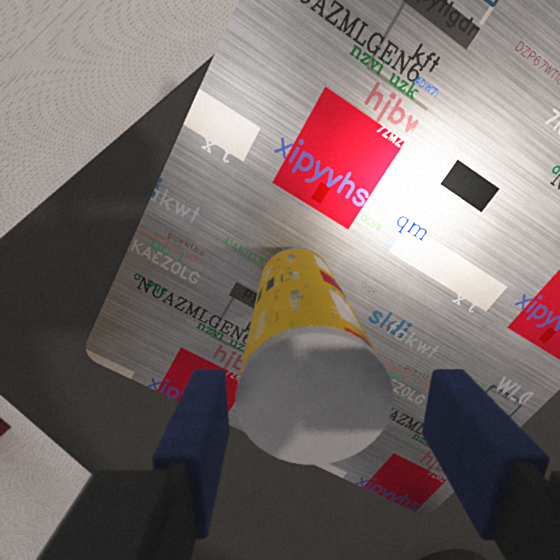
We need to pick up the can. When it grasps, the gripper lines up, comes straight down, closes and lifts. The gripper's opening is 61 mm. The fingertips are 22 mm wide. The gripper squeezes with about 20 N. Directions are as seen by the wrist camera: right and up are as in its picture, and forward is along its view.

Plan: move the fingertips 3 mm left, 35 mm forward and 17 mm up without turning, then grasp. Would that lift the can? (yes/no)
yes
